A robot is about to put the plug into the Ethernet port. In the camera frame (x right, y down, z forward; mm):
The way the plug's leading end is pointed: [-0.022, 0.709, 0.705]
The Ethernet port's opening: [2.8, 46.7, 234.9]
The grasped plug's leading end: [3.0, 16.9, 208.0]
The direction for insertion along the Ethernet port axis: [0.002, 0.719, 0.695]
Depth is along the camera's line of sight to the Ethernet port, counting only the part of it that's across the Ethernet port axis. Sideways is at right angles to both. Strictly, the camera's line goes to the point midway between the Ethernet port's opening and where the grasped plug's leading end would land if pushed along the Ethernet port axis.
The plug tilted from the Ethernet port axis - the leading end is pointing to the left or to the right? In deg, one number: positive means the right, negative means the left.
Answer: -1

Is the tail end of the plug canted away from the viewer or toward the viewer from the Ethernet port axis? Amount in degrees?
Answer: 1° toward

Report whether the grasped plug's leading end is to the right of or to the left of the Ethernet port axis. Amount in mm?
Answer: 0 mm

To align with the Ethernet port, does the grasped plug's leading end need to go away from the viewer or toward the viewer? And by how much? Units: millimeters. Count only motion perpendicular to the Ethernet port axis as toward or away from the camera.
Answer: 1 mm toward
